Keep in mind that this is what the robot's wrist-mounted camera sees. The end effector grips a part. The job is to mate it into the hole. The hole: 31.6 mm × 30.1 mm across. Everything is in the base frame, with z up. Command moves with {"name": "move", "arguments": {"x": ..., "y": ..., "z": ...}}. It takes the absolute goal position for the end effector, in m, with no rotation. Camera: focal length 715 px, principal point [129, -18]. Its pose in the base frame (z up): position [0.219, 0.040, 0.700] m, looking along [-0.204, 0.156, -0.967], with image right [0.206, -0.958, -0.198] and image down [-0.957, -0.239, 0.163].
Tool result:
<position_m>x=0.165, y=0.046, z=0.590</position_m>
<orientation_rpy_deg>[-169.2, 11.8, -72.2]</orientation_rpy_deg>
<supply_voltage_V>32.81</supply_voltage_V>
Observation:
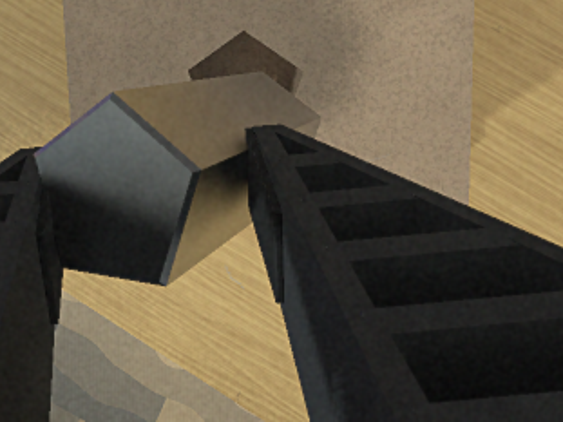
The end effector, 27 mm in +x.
{"name": "move", "arguments": {"x": 0.192, "y": 0.046, "z": 0.590}}
